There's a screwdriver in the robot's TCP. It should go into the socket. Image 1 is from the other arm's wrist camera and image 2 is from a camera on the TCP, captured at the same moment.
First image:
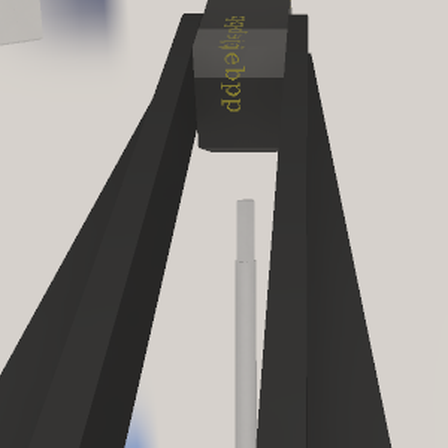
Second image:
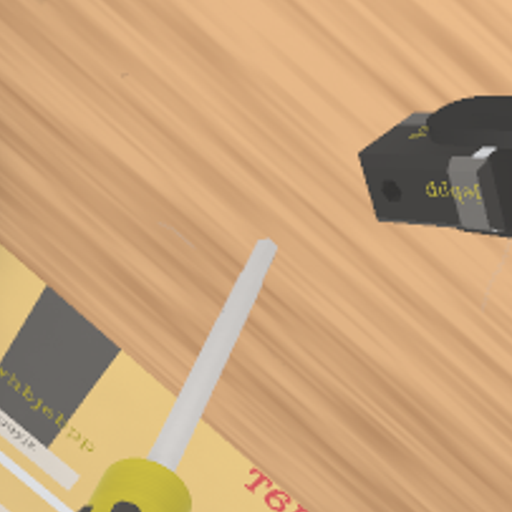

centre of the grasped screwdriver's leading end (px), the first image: (245, 199)
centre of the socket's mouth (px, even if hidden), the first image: (248, 99)
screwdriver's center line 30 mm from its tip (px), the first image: (245, 384)
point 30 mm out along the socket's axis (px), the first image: (254, 263)
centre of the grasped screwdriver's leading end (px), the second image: (266, 247)
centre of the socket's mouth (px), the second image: (391, 191)
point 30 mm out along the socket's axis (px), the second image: (260, 291)
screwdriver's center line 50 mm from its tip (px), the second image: (163, 459)
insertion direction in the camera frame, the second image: [0.68, -0.53, 0.51]
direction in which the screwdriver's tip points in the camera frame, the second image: [0.26, -0.54, 0.80]
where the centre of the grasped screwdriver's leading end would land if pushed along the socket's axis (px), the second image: (358, 179)
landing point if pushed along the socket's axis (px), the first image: (241, 82)
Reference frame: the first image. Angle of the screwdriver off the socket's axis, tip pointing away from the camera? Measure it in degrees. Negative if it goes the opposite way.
29.2
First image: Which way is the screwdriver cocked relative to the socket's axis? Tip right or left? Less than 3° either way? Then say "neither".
neither
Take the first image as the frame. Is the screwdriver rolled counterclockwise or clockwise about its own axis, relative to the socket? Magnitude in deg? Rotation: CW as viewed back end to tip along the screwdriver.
Hard to tell from this view: probably between 24.0° clockwise and 8.0° counterclockwise. A closer look or another angle would help.
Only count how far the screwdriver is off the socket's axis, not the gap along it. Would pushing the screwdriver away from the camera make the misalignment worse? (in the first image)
Yes
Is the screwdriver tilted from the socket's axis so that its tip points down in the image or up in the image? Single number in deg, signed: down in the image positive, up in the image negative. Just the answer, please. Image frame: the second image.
-14.5
